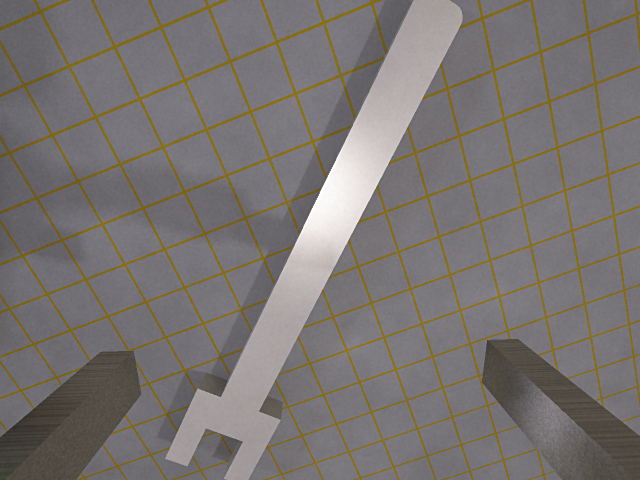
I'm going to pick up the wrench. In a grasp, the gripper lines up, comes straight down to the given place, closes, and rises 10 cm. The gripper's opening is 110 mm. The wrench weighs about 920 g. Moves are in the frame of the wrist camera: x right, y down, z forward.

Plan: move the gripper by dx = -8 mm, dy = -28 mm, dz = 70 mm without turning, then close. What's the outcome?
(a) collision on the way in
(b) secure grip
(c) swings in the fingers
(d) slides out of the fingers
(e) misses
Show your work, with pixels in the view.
Open fingertips: [203, 263] and [399, 259]
Their height above the table: 8 mm
Way in: clear.
The fingers overlap it by 6 mm from their tips.
Width at the pads: 34 mm
Once gripped, the pads press on it about 25° from head-on.
Weight: about 920 g
Center of mass: [294, 291], 21 mm horizontally from the middle of where it's gripped
That's more twist than the pads can resist.
Answer: c
